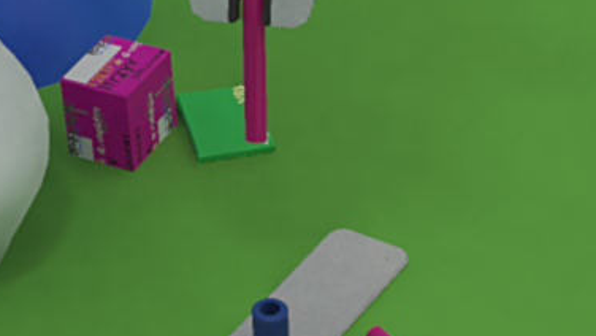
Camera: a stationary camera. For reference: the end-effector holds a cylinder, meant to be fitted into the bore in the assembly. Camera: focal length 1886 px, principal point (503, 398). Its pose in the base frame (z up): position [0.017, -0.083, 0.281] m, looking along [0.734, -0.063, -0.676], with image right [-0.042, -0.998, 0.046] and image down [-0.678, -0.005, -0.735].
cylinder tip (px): (256, 139)
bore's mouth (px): (269, 308)
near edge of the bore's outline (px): (270, 315)
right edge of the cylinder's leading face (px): (267, 139)
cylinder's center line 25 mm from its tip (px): (253, 16)
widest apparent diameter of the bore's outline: 22 px
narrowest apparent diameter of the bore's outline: 14 px
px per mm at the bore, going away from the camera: 3.0
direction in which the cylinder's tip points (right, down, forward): [-0.04, 0.90, 0.44]

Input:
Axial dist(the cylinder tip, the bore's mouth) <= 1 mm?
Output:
no
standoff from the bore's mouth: 42.1 mm
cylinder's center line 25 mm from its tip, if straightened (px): (250, 31)
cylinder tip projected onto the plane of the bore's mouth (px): (264, 301)

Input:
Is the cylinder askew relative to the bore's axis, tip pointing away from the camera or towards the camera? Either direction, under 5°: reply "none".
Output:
towards

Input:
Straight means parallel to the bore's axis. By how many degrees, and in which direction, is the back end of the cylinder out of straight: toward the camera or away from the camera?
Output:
16°, away from the camera

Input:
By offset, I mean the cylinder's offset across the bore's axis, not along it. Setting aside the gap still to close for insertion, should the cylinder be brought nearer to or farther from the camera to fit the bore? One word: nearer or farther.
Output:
nearer

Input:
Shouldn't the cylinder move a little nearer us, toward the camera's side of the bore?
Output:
Yes

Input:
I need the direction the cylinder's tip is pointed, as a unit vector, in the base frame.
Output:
[-0.28, 0.01, -0.96]

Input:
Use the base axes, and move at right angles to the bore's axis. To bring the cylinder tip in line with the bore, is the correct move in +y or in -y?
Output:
-y

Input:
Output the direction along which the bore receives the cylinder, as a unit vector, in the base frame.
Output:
[0.00, 0.00, -1.00]

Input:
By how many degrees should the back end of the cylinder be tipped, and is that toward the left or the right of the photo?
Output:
2°, toward the left.

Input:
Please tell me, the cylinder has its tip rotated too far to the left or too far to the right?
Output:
Too far to the left.

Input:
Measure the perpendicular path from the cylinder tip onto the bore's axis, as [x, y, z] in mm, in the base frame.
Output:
[-2.2, -1.3, 0.0]
